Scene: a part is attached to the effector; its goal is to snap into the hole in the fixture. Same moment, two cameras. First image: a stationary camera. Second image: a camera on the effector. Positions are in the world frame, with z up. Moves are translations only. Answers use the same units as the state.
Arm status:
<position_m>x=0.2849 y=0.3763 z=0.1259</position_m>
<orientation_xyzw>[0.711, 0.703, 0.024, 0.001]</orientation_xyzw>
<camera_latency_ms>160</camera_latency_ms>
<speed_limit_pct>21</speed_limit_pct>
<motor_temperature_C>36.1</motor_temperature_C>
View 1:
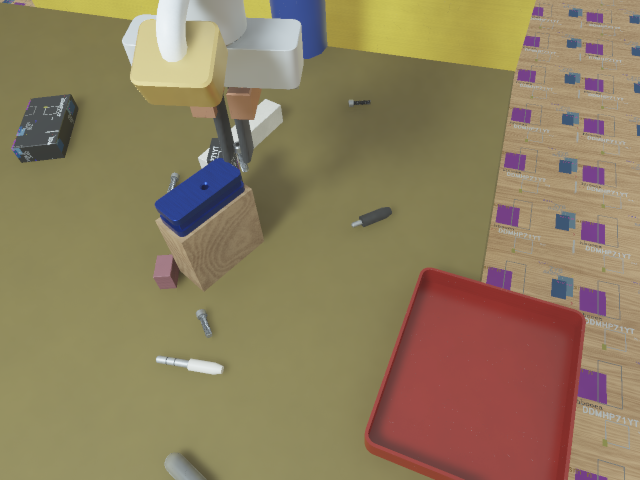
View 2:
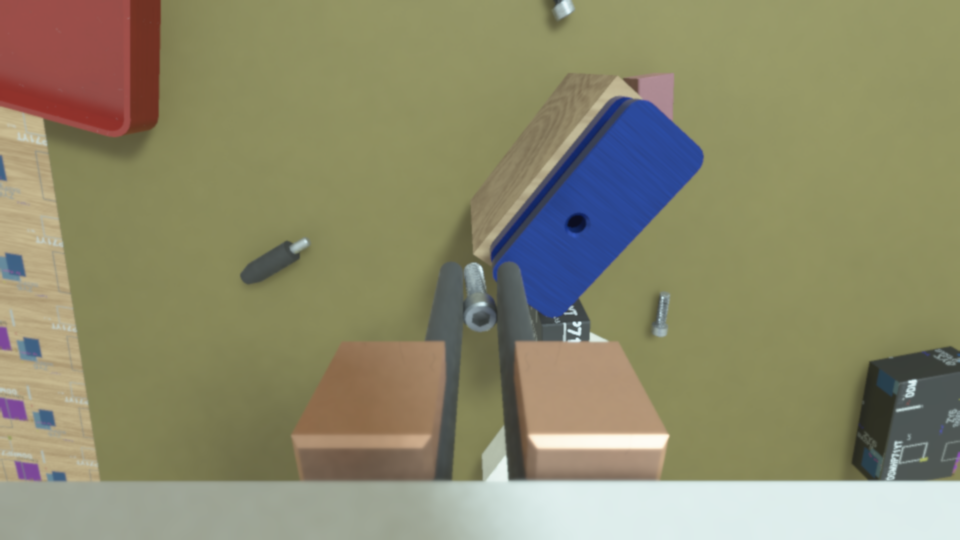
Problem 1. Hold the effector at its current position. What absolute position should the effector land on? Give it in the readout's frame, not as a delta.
x=0.2849 y=0.3763 z=0.1259

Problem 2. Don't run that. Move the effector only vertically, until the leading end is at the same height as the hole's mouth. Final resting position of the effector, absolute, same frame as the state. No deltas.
x=0.2849 y=0.3763 z=0.1176
